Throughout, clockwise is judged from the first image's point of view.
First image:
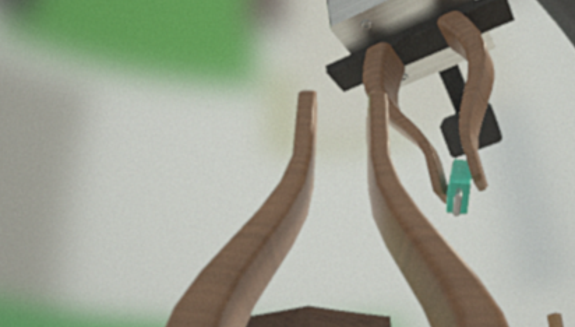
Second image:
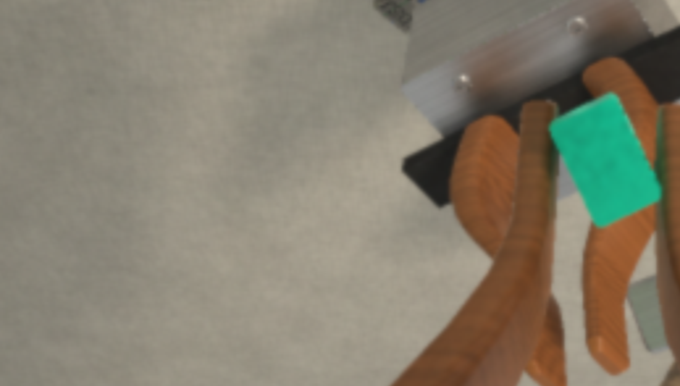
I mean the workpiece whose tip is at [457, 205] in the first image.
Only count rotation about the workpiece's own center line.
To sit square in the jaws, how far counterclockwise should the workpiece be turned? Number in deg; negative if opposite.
27
